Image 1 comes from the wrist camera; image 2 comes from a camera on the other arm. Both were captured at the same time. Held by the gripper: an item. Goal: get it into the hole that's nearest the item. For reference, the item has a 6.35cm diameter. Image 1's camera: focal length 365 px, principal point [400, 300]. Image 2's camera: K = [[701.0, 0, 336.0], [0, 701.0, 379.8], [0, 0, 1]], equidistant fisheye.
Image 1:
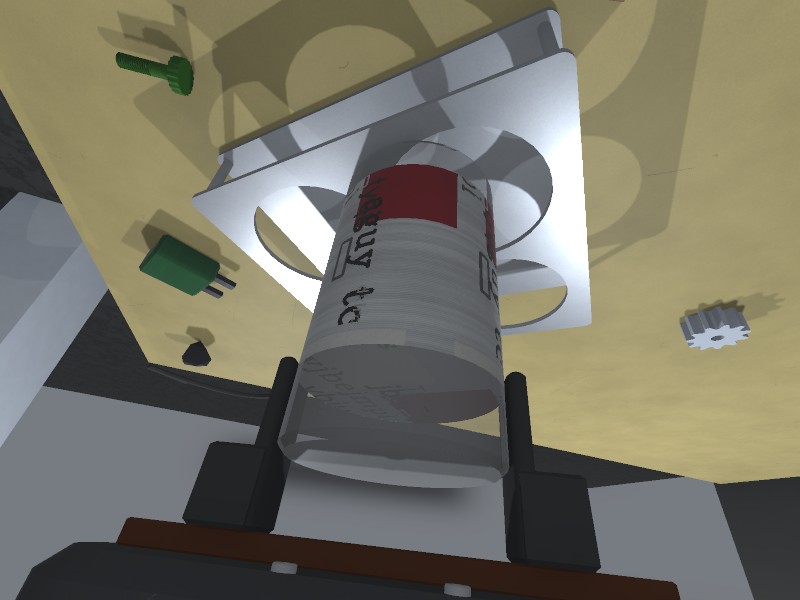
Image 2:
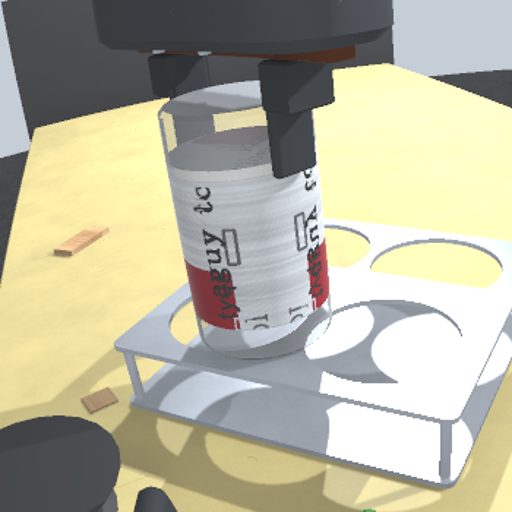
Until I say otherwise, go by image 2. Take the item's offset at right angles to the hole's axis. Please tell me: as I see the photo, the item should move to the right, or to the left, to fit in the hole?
To the left
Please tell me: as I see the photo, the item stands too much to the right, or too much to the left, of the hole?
Too much to the right
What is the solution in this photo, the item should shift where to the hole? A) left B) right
A
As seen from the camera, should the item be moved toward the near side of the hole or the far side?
far
